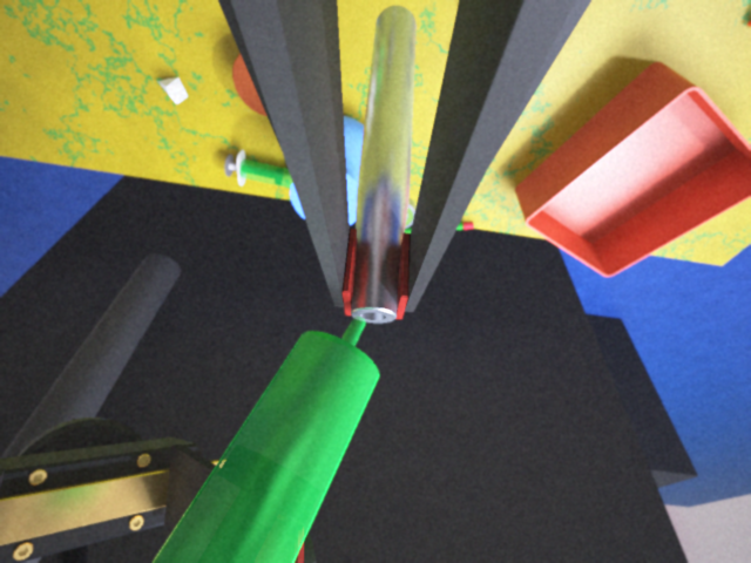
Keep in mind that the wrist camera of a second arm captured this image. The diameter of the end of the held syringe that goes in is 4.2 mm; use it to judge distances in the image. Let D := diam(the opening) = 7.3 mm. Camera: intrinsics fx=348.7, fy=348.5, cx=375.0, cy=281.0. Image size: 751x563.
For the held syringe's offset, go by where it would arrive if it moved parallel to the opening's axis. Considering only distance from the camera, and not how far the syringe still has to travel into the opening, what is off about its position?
It is too close to the camera
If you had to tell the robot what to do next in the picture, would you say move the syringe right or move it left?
I'd say move it right.
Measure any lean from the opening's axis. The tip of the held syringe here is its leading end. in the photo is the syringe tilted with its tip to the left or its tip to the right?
right
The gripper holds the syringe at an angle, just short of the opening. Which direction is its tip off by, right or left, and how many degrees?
Right, 20 degrees
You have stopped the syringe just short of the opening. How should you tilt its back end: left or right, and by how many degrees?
Right, 20°
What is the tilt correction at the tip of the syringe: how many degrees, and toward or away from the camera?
15° toward the camera
